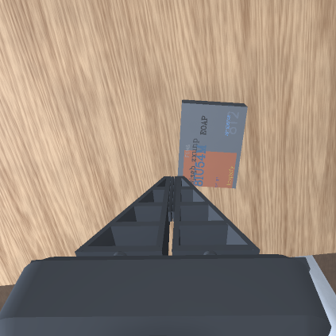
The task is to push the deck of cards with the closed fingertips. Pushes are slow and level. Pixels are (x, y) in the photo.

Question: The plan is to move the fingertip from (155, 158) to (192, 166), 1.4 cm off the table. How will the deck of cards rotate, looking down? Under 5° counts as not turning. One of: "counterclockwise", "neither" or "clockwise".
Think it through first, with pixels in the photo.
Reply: In the photo, it goes mostly right.
The center of mass is at (209, 145).
The push's line passes below the center of mass.
Pushing right, below the center of mass, turns it counterclockwise.
Answer: counterclockwise
